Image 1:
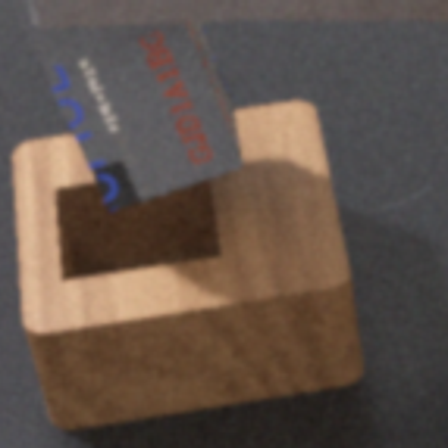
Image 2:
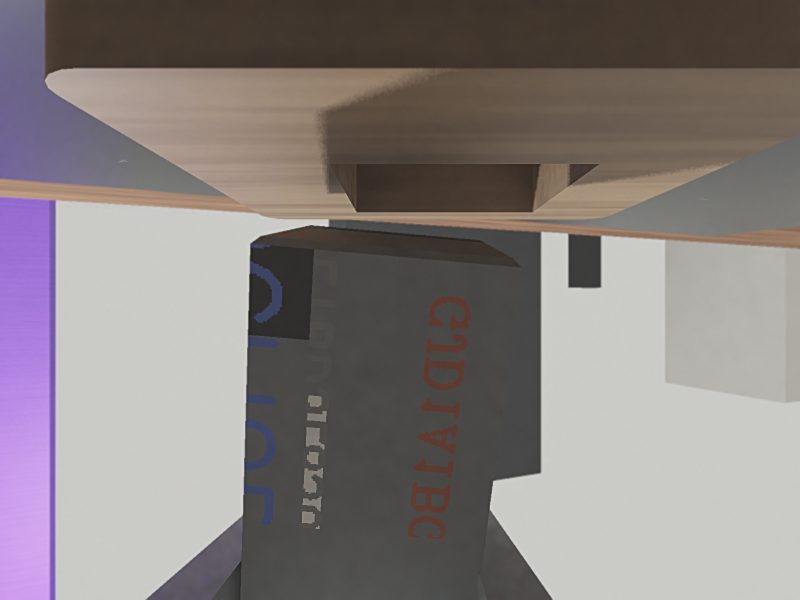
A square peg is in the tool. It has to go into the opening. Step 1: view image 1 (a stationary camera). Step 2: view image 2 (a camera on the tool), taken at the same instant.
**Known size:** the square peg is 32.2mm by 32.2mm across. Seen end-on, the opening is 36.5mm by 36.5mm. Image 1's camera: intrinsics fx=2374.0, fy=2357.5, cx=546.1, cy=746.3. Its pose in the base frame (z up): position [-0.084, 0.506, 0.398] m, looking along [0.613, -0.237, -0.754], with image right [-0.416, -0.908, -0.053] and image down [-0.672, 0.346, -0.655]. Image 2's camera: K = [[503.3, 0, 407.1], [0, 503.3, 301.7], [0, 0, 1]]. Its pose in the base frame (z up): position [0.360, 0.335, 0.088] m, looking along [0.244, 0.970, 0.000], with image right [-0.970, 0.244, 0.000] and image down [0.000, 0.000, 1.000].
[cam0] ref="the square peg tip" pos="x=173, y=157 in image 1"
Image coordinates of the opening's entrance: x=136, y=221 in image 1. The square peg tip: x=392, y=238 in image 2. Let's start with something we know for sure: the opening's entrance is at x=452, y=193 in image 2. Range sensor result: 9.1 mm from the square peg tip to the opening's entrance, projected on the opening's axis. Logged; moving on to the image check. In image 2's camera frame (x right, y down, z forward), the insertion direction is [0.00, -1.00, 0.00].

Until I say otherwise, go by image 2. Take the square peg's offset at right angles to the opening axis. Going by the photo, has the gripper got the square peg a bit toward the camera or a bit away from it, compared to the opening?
A bit toward the camera, 11.4 mm.
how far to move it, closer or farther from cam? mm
farther, 11.4 mm
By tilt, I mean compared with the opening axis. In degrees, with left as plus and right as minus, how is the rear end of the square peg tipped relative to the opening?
+5°
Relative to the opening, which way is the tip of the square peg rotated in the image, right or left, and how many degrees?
Right, 5 degrees
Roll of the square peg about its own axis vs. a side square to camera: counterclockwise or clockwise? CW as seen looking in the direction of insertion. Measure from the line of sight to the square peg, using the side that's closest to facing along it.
Counterclockwise
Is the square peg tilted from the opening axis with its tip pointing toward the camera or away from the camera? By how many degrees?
Toward, 11°
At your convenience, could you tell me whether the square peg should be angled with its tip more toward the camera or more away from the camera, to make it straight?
Away
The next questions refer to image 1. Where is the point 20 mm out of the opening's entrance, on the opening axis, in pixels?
x=120, y=149
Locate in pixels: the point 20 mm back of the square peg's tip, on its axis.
x=141, y=82
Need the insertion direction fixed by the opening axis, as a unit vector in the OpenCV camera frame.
[0.05, 0.65, 0.75]
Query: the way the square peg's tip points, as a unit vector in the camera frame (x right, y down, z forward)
[0.26, 0.67, 0.70]
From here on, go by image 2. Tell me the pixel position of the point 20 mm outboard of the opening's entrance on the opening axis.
x=452, y=310
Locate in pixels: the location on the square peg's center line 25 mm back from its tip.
x=379, y=396
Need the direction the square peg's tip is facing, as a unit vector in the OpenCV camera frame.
[0.09, -0.98, -0.19]
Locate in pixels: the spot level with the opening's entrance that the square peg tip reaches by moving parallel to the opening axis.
x=392, y=177
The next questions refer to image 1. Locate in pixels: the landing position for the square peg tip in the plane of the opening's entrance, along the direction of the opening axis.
x=180, y=189
